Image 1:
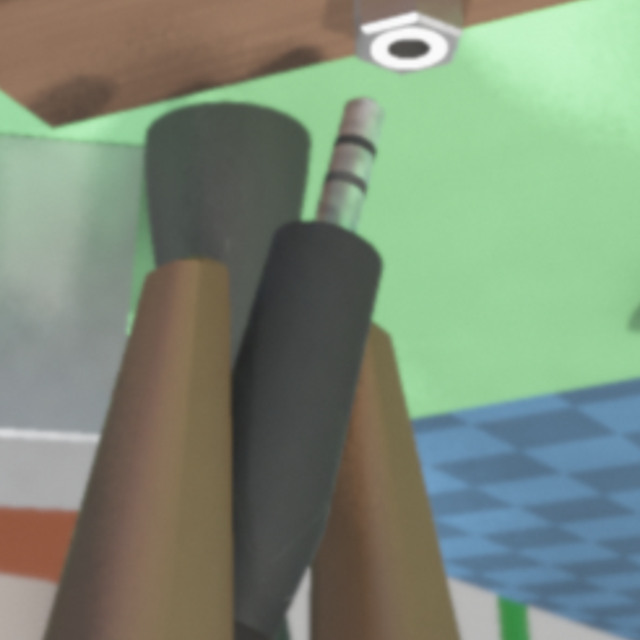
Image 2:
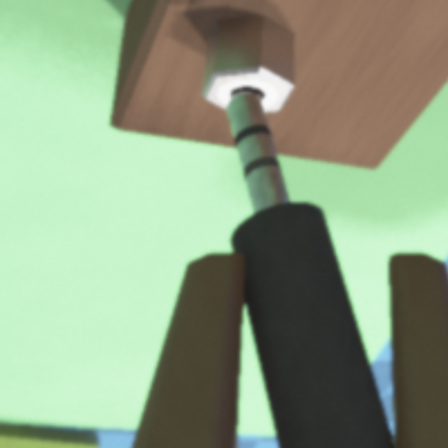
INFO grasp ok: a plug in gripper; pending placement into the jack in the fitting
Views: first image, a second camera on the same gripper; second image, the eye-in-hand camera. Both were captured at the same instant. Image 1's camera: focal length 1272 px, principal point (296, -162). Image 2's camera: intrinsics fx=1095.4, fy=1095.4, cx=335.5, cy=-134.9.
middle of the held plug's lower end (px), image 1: (366, 106)
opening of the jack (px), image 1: (408, 48)
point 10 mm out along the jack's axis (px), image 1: (415, 160)
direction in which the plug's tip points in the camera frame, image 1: [0.25, -0.64, 0.72]
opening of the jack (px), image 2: (247, 94)
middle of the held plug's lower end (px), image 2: (242, 99)
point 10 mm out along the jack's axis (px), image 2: (242, 186)
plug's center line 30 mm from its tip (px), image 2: (327, 412)
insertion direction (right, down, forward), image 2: [-0.01, -0.75, 0.66]
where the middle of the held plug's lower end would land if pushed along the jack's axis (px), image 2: (244, 68)
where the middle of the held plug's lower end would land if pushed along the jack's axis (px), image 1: (364, 70)
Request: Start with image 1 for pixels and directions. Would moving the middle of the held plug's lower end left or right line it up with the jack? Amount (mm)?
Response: right, 3.8 mm
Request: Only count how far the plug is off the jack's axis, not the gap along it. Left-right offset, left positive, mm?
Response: 3.8 mm
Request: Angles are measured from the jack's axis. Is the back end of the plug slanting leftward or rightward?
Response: It slants leftward.
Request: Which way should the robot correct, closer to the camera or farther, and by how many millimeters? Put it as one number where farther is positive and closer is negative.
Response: -3.3 mm
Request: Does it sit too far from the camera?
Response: Yes.
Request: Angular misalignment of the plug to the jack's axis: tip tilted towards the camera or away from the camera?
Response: away
